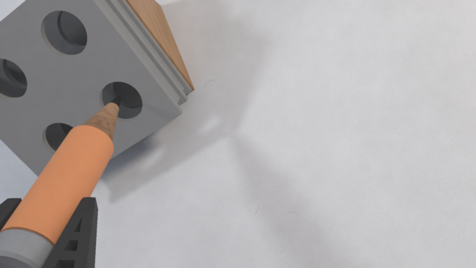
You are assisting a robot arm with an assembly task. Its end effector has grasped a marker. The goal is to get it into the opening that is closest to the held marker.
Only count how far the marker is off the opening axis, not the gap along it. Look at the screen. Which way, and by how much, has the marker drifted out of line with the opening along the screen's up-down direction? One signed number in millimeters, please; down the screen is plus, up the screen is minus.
-4 mm

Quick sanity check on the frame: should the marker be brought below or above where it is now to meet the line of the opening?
Below

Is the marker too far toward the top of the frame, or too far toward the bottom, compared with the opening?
Too far toward the top

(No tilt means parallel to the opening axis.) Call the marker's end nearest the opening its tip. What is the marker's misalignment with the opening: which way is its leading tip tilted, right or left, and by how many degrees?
Right, 4 degrees

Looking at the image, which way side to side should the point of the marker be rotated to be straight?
Left

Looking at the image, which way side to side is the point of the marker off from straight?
Right

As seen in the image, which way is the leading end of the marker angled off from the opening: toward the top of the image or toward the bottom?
top

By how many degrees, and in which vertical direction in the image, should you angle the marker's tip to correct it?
12° down

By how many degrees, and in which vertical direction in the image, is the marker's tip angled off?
12° up
